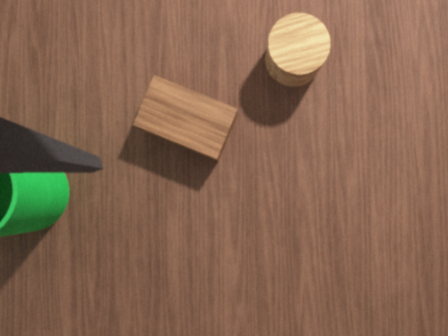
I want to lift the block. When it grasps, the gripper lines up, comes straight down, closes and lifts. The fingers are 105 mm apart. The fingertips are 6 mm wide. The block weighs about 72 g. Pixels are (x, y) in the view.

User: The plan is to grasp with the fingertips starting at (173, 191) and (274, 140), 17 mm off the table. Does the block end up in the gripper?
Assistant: No.
